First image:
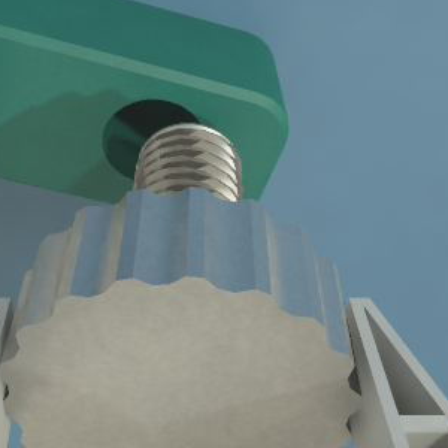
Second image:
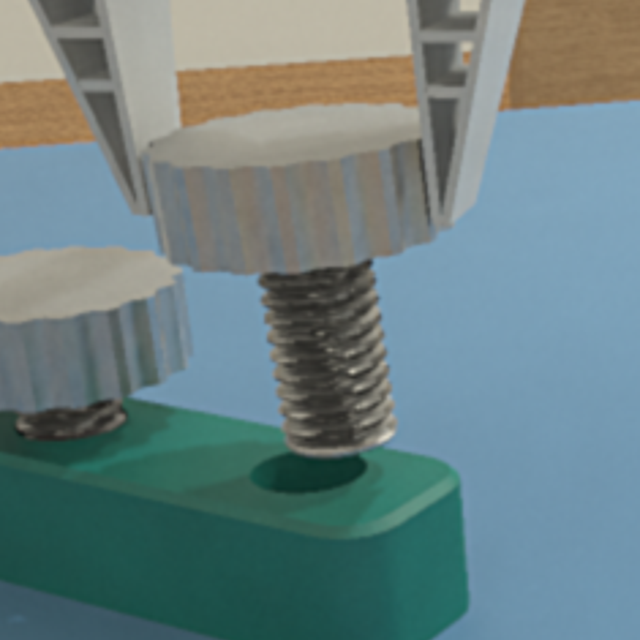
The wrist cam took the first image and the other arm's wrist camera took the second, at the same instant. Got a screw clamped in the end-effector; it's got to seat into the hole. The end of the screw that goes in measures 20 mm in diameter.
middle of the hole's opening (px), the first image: [153, 142]
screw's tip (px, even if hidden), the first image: [188, 162]
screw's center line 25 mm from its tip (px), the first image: [184, 257]
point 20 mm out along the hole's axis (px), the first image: [151, 210]
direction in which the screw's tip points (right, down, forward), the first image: [0.05, -0.53, 0.84]
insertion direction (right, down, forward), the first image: [0.00, -0.53, 0.85]
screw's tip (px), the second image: [341, 438]
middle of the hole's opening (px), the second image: [308, 470]
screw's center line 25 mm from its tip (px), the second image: [320, 298]
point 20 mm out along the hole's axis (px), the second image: [296, 362]
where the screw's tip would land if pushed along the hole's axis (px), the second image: [345, 472]
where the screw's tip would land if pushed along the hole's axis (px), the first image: [188, 142]
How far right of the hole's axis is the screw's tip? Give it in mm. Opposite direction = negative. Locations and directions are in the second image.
+6.2
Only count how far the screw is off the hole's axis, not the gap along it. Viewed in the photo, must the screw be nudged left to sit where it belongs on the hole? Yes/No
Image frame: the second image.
Yes
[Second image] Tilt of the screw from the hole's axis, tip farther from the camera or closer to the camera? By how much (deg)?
0.8° closer
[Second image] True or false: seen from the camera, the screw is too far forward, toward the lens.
True
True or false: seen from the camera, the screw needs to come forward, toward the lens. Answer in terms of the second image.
False
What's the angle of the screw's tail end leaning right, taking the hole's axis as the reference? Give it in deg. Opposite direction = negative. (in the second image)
-2.6
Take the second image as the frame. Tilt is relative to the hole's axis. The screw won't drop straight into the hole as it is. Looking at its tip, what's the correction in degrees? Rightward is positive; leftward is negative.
-2.6°
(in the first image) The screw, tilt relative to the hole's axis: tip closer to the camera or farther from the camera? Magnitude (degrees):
0.2° closer
